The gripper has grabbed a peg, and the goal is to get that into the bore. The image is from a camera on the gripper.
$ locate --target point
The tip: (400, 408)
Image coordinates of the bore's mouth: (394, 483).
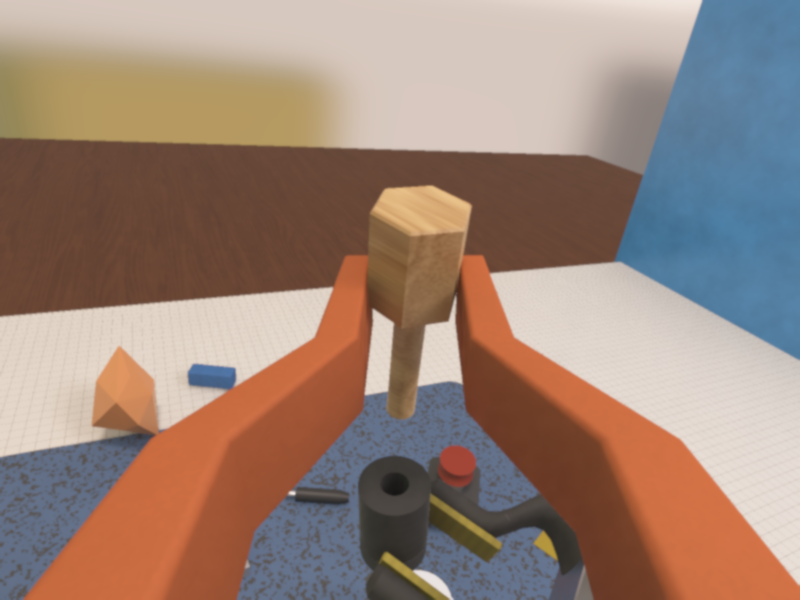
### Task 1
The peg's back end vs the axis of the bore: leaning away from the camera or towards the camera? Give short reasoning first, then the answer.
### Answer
If it were straight, the peg would be seen about 47° from end-on
It's seen about 40° from end-on
Its back end leans 47 - 40 = 7° towards the camera, so its tip points away from the camera
Final answer: towards

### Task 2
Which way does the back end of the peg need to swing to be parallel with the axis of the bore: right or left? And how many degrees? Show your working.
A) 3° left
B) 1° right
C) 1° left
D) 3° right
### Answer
Tip at (400, 408)
50 mm back along its center line: (418, 241)
If it were straight, that would be at (405, 226)
The difference has a component of 12.8 px right
At about 5.01 px/mm, that's 12.8 / 5.01 = 2.6 mm
Its back end leans asin(2.6 / 50) = 3° that way, so its tip points left
Final answer: A

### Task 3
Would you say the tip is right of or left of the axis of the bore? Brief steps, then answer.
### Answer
Tip at (400, 408), bore at (394, 483)
Gap along the axis ≈ 18.4 mm
Pushed straight in, it lands at (399, 458)
Its miss has a component of 3.8 px right
Scale that way ≈ 3.75 px/mm
Offset = 3.8 / 3.75 = 1.0 mm
Final answer: right

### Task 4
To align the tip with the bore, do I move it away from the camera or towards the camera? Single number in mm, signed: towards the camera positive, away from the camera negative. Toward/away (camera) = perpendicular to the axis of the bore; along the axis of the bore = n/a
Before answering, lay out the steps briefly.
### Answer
Tip at (400, 408), bore at (394, 483)
Gap along the axis ≈ 18.4 mm
Pushed straight in, it lands at (399, 458)
Its miss has a component of 25.6 px away from the camera
Scale that way ≈ 2.99 px/mm
Offset = 25.6 / 2.99 = 8.6 mm
Final answer: 8.6
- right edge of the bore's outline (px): (409, 484)
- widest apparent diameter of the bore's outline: 29 px
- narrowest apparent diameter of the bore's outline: 23 px
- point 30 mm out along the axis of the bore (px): (396, 396)
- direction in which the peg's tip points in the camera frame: [-0.08, 0.78, 0.63]
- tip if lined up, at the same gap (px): (395, 432)
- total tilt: 8°
